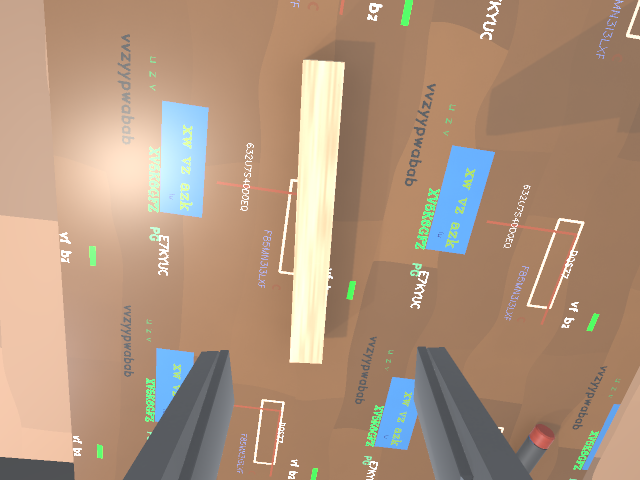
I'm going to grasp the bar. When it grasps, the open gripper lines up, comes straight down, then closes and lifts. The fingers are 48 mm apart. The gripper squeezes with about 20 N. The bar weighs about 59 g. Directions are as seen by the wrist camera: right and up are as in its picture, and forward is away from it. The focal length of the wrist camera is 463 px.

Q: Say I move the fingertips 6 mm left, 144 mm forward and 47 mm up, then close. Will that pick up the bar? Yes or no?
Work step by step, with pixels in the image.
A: Open fingertips: [269, 220] and [353, 218]
Their height above the table: 15 mm
Way in: clear.
The fingers overlap it by 12 mm from their tips.
Width at the pads: 20 mm
Once gripped, the pads press on it head-on.
Weight: about 59 g
Center of mass: [313, 223], 3 mm horizontally from the middle of where it's gripped
The pads can hold that.
Answer: Yes

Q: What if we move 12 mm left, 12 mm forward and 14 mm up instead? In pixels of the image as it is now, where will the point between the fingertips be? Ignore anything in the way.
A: [280, 315]

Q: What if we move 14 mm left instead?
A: [269, 374]

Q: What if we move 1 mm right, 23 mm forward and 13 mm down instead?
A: [325, 395]
